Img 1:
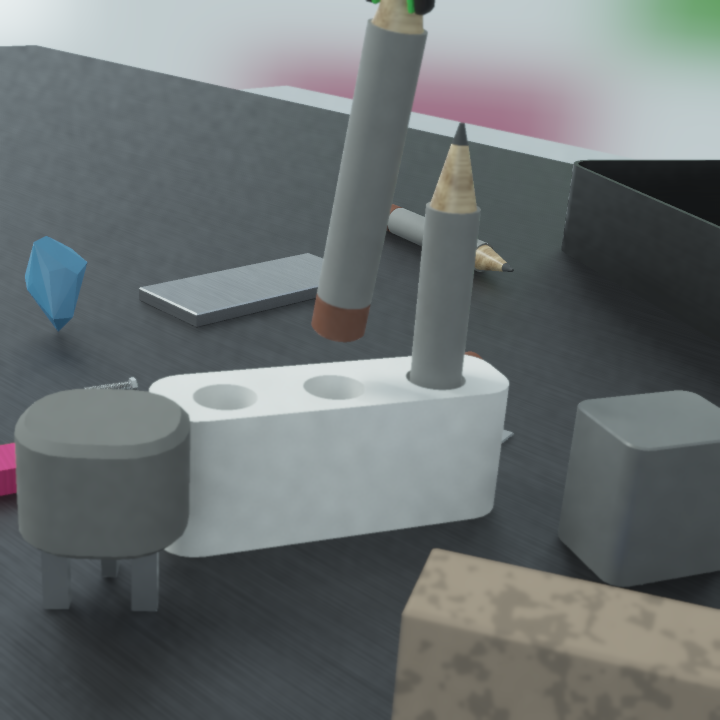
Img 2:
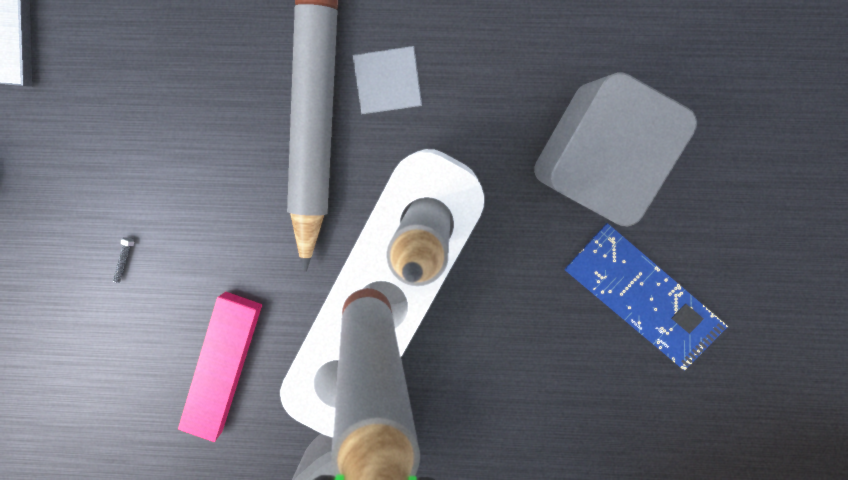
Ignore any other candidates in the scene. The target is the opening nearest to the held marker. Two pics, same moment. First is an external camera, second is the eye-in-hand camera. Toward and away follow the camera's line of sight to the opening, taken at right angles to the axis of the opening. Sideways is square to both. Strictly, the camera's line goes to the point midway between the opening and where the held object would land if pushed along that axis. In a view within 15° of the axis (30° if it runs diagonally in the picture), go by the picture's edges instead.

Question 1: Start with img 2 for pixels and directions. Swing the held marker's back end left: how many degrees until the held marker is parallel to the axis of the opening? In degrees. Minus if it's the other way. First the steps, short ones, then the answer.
Leading end at (366, 311)
50 mm back along its center line: (370, 375)
If it were straight, that would be at (336, 373)
The difference has a component of 32.2 px right
At about 4.28 px/mm, that's 32.2 / 4.28 = 7.5 mm
Its back end leans asin(7.5 / 50) = 9° that way, so its leading end points left
So: 9
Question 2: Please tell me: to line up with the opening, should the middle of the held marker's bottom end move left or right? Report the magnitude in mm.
3.9 mm right
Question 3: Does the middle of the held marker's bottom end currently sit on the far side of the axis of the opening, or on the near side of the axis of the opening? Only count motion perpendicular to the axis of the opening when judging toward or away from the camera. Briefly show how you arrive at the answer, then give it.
Img 2: leading end at (366, 311), opening at (381, 306)
Img 1: leading end at (337, 330), opening at (334, 387)
Let g be the gap along the axis, d the offset away from img 2's camera, and s the offset to the right in img 2
s ≈ -3.9 mm
In img 2 it looks 3.1 mm out along the axis: 0.3 g + 0.95 d + 0.03 s = 3.1
In img 1 it looks 16.1 mm out along the axis: 0.92 g - 0.17 d - 0.36 s = 16.1
Solving: g = 15.7 mm, d = -1.6 mm
So: Near side
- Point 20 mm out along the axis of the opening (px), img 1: (338, 321)
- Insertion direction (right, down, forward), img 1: [-0.07, 0.93, 0.37]
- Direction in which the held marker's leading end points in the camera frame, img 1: [-0.18, 0.87, 0.47]
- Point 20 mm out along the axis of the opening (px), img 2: (374, 324)
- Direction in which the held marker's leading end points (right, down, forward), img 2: [-0.11, -0.18, 0.98]
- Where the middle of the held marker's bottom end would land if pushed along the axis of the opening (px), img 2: (373, 297)
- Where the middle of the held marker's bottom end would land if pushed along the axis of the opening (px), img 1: (334, 381)
